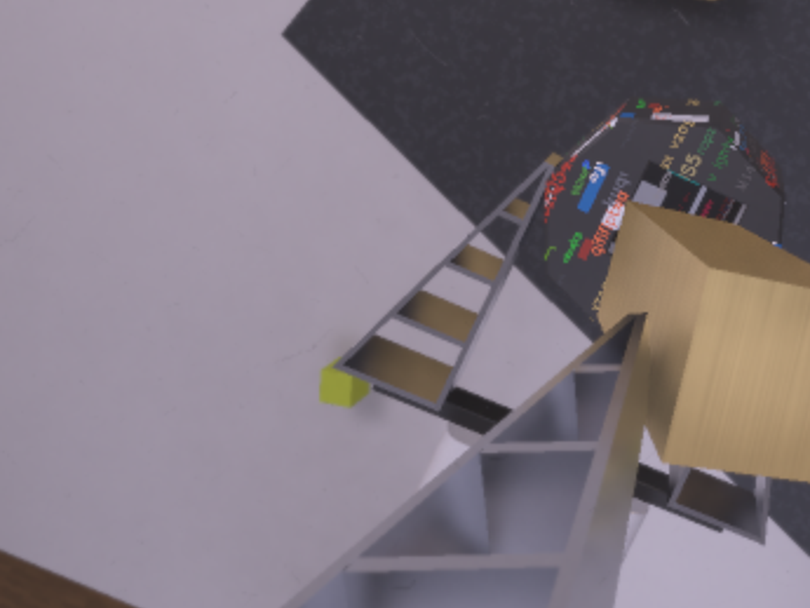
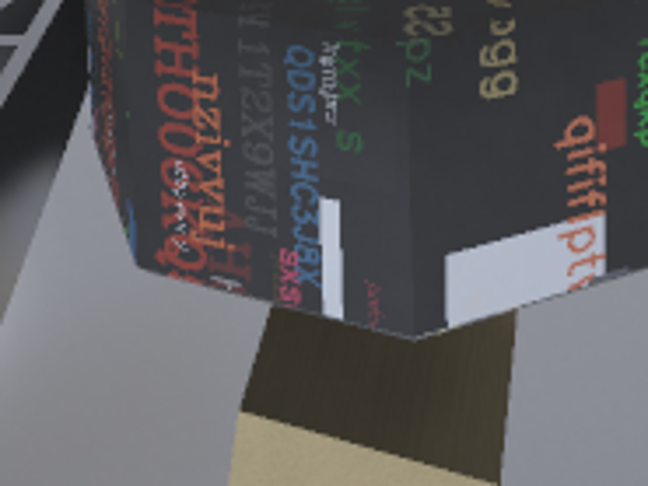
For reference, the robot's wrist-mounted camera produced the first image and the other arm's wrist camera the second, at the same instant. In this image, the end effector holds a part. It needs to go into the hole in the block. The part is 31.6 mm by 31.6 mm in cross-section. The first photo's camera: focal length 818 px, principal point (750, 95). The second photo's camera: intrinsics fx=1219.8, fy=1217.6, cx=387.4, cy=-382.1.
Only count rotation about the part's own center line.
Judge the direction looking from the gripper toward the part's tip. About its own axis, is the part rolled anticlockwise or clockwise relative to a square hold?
clockwise
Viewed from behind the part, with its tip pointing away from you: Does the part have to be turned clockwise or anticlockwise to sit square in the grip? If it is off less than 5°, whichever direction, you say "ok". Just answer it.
anticlockwise
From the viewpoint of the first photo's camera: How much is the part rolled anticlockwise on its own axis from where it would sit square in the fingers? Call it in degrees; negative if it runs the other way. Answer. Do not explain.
-15.9
